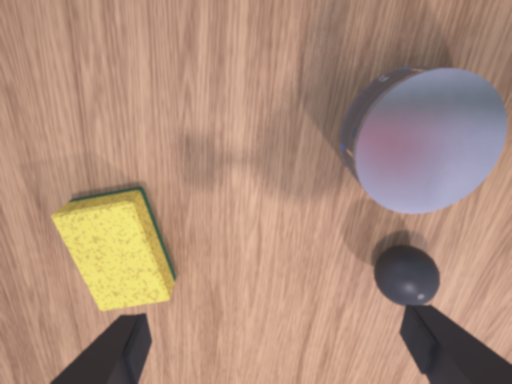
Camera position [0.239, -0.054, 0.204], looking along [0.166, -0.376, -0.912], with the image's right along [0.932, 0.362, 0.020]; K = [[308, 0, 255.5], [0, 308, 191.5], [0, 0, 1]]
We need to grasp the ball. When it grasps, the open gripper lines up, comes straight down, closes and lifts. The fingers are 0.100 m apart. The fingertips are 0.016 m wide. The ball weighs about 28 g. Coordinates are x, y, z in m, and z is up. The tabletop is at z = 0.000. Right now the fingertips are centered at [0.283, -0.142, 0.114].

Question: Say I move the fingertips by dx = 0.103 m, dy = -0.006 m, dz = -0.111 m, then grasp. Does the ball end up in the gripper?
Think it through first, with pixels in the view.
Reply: Open fingertips: [319, 250] and [445, 246]
Their height above the table: 0.003 m
Way in: clear.
The fingers overlap it by 0.041 m from their tips.
Width at the pads: 0.042 m
Once gripped, the pads press on it about 20° from head-on.
Weight: about 28 g
Center of mass: [405, 275], 0.011 m horizontally from the middle of where it's gripped
The pads can hold that.
Answer: Yes.
